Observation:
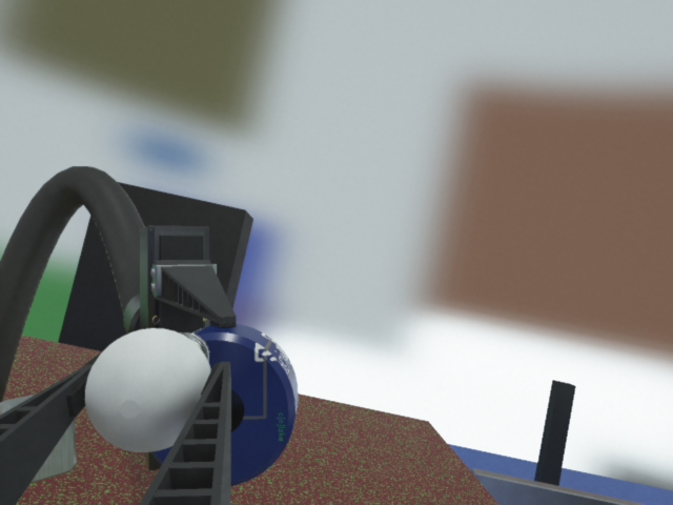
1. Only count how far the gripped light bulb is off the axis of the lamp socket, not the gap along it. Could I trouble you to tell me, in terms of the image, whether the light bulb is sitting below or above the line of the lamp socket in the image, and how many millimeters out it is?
Above, 20.9 mm

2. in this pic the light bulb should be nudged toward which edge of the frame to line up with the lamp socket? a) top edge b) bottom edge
b

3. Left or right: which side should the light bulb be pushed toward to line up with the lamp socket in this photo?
right
